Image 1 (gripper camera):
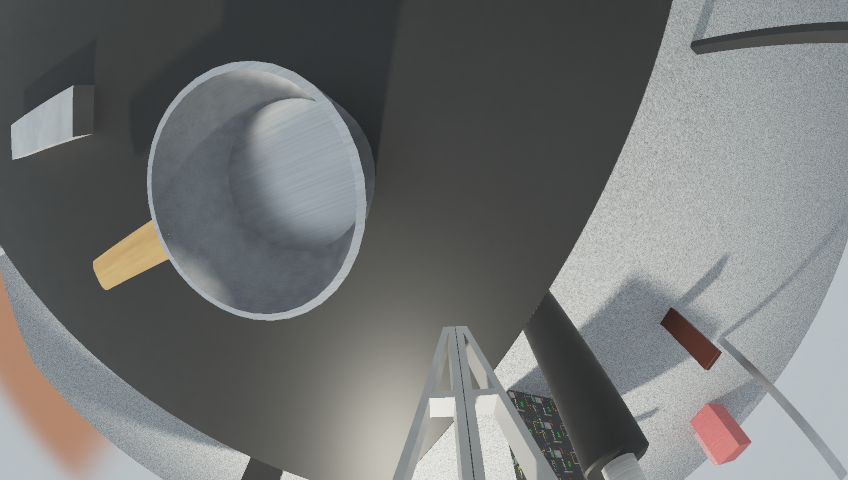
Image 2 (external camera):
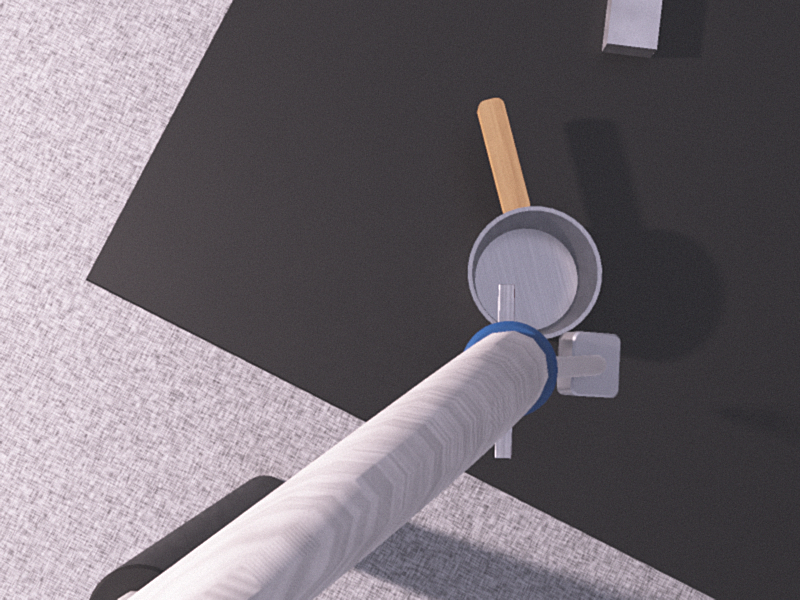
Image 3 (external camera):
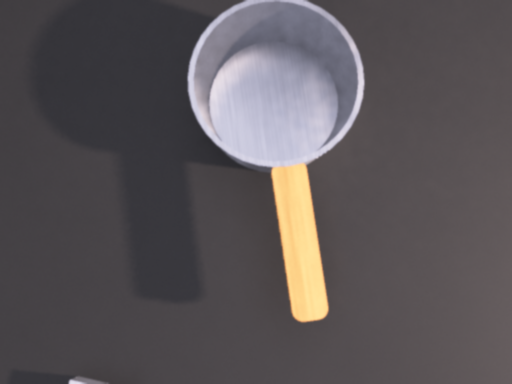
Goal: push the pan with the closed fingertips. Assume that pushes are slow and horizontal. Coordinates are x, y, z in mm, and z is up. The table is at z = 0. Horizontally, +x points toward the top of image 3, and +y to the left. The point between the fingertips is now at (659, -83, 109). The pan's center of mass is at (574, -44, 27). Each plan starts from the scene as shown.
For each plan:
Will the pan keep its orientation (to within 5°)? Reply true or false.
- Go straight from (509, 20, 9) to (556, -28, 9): true
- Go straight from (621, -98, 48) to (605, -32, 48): false
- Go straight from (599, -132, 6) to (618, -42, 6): false
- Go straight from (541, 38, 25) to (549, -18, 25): false
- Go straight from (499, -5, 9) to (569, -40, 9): true
